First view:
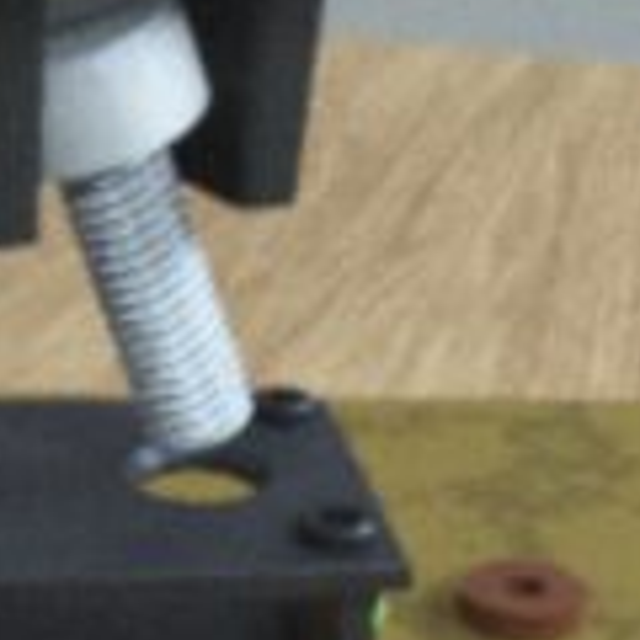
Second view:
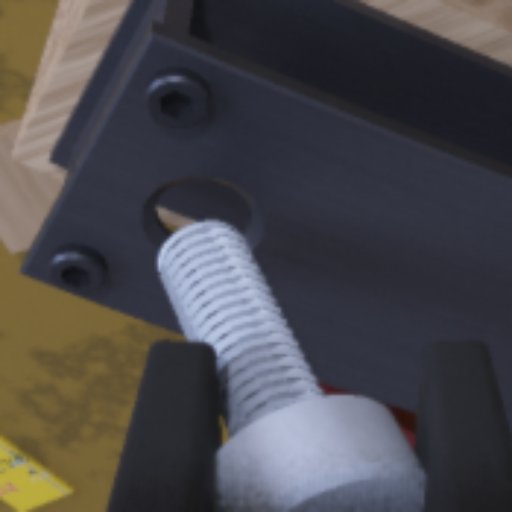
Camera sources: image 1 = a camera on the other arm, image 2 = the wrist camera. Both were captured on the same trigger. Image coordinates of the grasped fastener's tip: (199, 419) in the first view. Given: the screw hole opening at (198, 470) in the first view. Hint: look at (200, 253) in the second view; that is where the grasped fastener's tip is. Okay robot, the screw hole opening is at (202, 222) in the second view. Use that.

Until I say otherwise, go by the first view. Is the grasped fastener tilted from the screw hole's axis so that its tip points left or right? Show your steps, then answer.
Tip at (199, 419)
30 mm back along its center line: (97, 125)
If it were straight, that would be at (210, 90)
The difference has a component of 110.3 px left
At about 11.96 px/mm, that's 110.3 / 11.96 = 9.2 mm
Its back end leans asin(9.2 / 30) = 18° that way, so its tip points right
Final answer: right
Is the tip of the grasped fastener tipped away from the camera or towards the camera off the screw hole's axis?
away
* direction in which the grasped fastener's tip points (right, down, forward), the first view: [0.26, 0.84, 0.48]
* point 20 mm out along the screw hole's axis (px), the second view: (188, 356)
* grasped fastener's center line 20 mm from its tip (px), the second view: (263, 386)
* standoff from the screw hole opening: 5.0 mm
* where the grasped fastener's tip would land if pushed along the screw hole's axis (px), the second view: (203, 222)
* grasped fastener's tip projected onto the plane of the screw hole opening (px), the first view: (197, 470)
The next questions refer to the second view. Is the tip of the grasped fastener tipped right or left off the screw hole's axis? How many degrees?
21° left
